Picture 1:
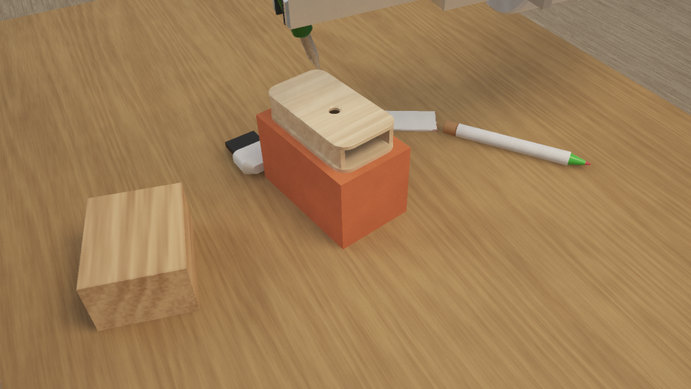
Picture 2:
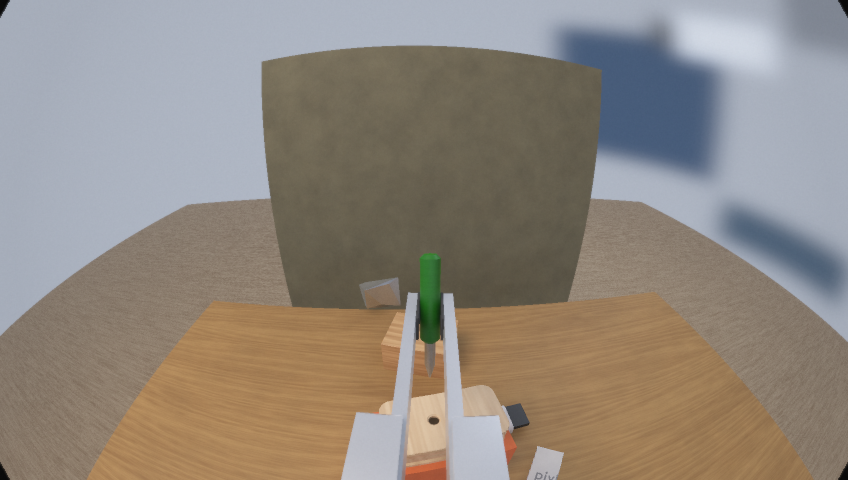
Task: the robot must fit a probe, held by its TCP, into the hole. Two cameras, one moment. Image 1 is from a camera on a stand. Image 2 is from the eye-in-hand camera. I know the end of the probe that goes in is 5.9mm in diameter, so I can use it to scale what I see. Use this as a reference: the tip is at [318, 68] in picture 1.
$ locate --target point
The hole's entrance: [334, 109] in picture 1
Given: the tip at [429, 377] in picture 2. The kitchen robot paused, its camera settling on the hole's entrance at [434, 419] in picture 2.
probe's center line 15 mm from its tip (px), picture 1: [309, 46]
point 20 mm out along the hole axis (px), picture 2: [434, 401]
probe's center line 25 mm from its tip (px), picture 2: [430, 339]
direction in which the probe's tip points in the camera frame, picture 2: [0.00, 1.00, 0.09]
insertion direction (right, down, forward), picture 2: [-0.01, 0.92, 0.39]
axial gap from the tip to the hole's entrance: 31.8 mm
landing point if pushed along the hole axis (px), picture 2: [428, 407]
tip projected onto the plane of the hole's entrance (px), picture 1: [321, 116]
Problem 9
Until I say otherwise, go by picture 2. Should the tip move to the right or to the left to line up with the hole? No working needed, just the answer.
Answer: right
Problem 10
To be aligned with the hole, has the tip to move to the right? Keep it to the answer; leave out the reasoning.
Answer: yes
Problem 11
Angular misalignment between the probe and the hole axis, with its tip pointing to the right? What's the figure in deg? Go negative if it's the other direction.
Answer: +1
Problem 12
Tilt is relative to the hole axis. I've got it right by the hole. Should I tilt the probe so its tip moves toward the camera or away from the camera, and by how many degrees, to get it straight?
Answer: Tip away from the camera, 18°
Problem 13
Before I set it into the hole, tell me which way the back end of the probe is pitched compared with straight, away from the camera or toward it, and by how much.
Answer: Away from the camera by 18°
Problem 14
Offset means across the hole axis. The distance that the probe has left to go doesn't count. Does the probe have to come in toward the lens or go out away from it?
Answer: in
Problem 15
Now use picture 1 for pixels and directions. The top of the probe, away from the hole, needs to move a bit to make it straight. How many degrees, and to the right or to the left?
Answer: 16° to the right
